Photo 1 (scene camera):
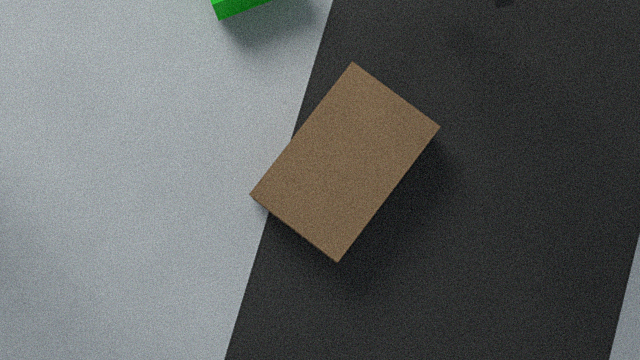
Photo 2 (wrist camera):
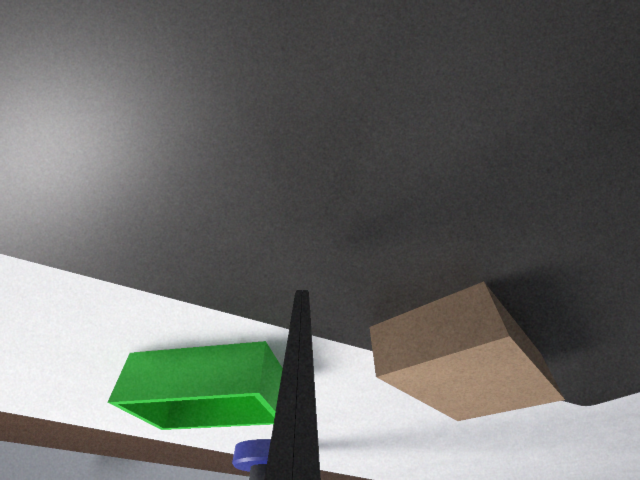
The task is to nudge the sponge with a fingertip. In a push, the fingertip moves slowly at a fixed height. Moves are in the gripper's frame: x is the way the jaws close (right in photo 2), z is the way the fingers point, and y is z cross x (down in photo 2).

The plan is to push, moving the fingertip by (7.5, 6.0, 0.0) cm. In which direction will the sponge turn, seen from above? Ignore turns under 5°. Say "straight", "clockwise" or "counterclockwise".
straight
